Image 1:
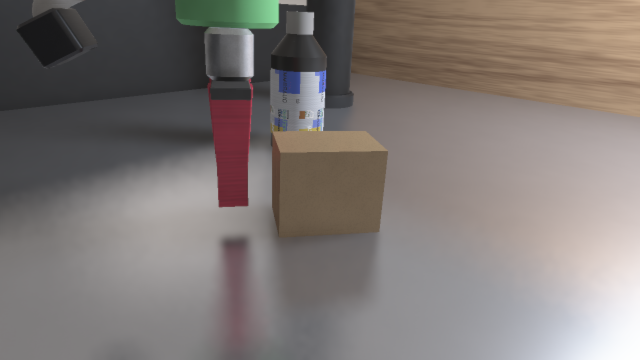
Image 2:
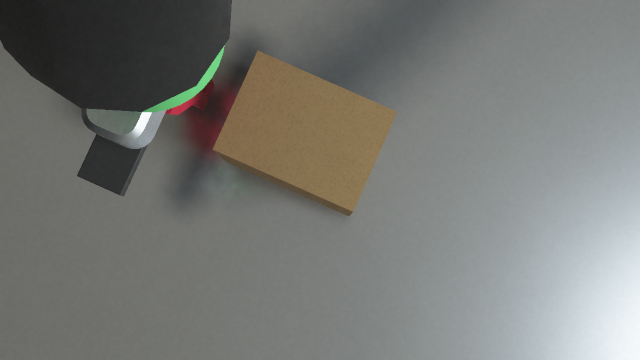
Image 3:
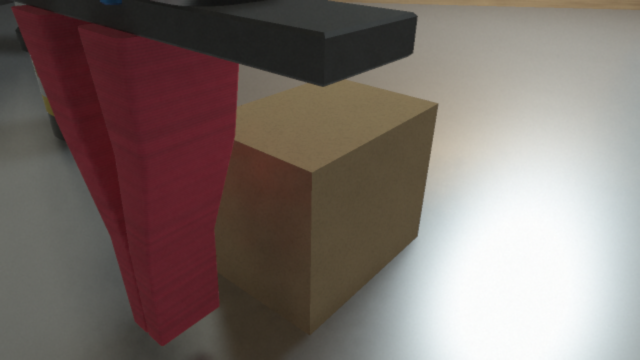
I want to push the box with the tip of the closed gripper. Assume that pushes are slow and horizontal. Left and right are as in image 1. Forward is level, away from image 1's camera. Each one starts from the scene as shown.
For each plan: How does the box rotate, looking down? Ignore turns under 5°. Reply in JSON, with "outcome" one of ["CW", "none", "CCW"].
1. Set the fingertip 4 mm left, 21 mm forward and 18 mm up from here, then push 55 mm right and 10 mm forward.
{"outcome": "CW"}
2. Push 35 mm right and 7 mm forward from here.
{"outcome": "none"}
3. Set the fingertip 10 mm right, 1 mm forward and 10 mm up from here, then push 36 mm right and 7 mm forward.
{"outcome": "none"}
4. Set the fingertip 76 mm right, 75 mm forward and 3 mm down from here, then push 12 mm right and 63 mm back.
{"outcome": "CW"}
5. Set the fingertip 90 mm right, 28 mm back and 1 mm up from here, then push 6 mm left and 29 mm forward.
{"outcome": "CCW"}
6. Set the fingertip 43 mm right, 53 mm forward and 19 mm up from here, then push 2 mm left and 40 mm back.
{"outcome": "CCW"}
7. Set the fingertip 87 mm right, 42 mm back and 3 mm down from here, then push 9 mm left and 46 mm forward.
{"outcome": "CCW"}
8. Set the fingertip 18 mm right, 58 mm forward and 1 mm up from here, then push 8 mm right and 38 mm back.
{"outcome": "CCW"}
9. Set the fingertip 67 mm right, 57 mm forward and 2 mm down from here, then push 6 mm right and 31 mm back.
{"outcome": "CW"}
